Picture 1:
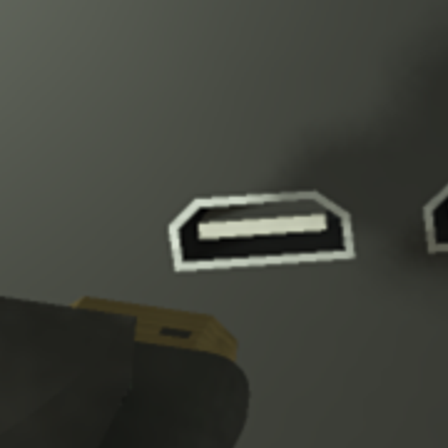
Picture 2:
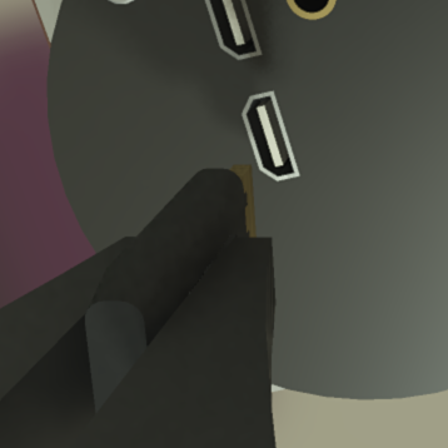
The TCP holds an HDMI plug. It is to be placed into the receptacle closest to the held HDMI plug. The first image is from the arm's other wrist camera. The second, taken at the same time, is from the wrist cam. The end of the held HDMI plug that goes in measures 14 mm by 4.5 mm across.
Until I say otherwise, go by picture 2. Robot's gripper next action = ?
Turn the HDMI plug 13.7° counterclockwise, as seen from its back end. Shift the HDMI plug 0.9 mm left and 3.9 mm up in the image. Then guide it straight in.
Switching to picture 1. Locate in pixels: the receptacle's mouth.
(260, 229)
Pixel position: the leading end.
(147, 331)
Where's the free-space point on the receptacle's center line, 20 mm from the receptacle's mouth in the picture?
(204, 320)
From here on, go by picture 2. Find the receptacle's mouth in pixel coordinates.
(268, 137)
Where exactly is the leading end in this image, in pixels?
(240, 207)
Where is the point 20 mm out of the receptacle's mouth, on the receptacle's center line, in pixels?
(234, 179)
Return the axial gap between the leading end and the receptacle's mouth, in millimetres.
21.4
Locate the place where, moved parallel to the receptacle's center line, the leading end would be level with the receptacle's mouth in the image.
(275, 159)
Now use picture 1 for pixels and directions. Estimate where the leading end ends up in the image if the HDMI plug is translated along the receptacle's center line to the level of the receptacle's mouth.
(215, 233)
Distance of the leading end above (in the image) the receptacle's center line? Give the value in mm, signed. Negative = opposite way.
-0.3
